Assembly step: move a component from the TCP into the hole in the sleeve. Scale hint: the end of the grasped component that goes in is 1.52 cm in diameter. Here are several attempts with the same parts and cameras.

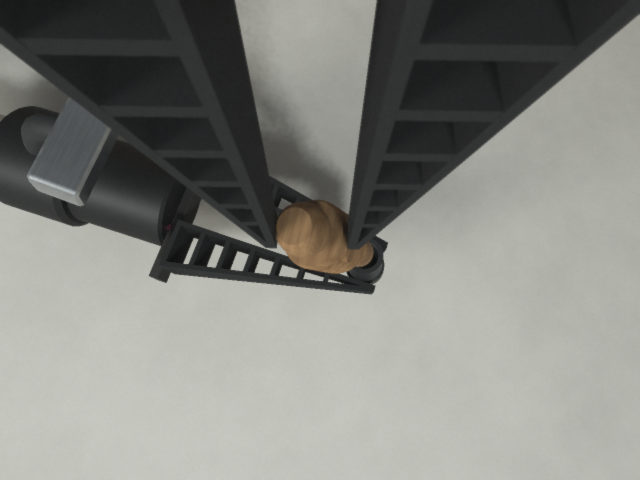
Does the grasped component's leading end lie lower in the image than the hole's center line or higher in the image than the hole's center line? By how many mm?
lower, 3 mm
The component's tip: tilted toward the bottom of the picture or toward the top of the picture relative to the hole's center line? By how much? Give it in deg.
up, 8°
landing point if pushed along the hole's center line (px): [360, 260]
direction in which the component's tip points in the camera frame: [0.34, 0.13, 0.93]

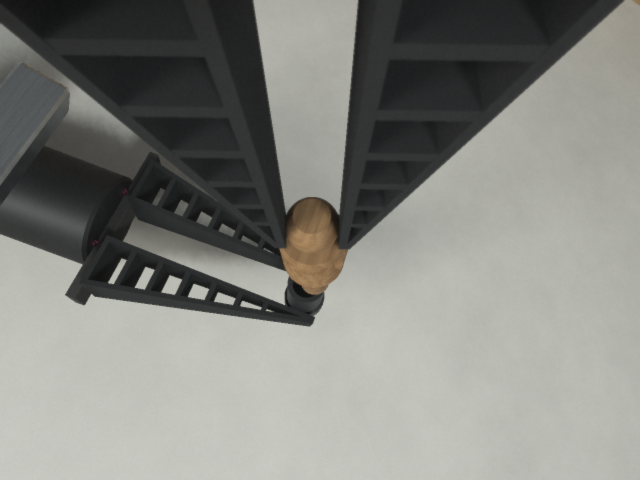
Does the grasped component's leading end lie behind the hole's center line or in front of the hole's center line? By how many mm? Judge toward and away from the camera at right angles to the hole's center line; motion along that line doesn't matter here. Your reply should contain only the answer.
in front, 1 mm
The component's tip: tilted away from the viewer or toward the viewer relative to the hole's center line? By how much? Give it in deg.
away, 4°
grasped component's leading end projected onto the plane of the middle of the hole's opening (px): [313, 287]
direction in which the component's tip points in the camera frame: [0.00, 0.34, 0.94]

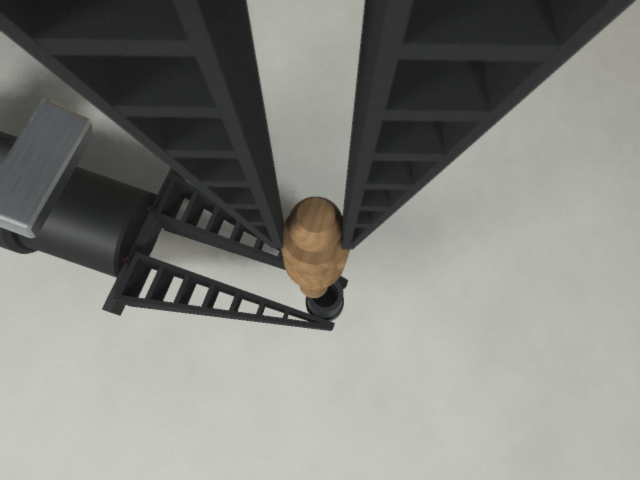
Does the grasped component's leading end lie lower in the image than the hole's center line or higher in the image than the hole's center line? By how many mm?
0 mm
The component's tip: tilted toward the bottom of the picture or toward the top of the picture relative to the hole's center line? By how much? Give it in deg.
down, 2°
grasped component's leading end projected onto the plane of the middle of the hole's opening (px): [314, 292]
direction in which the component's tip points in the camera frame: [-0.02, 0.36, 0.93]

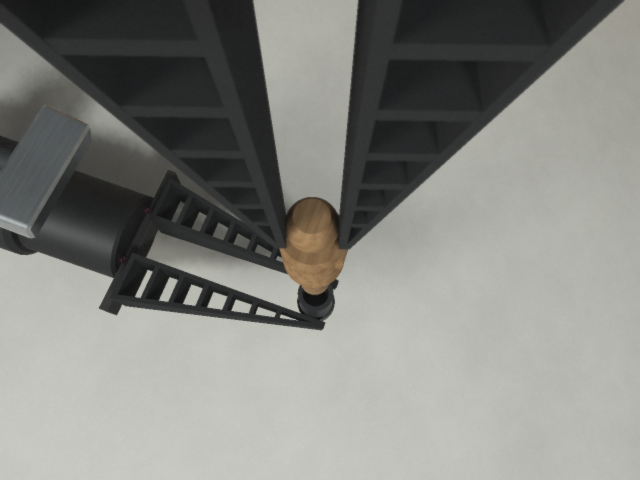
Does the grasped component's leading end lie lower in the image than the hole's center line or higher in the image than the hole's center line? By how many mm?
0 mm
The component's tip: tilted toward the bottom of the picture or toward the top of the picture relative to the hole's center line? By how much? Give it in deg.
0°
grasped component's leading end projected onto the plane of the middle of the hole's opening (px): [315, 293]
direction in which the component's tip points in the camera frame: [0.00, 0.34, 0.94]

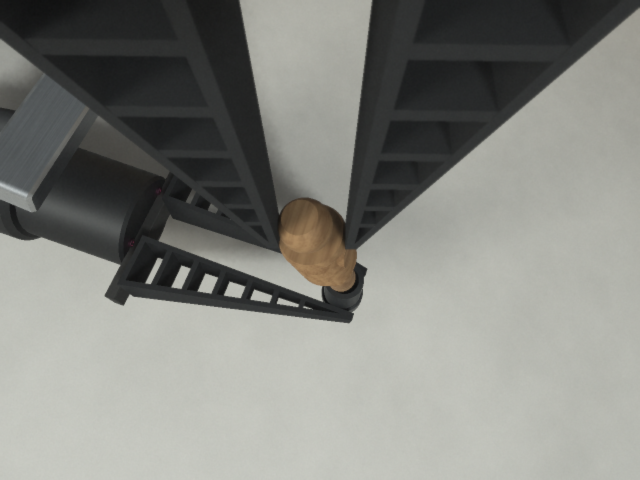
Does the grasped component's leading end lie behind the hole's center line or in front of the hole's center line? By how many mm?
in front, 1 mm
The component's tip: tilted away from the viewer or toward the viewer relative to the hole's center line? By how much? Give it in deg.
away, 6°
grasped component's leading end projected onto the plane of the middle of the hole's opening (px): [341, 280]
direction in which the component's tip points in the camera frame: [0.21, 0.31, 0.93]
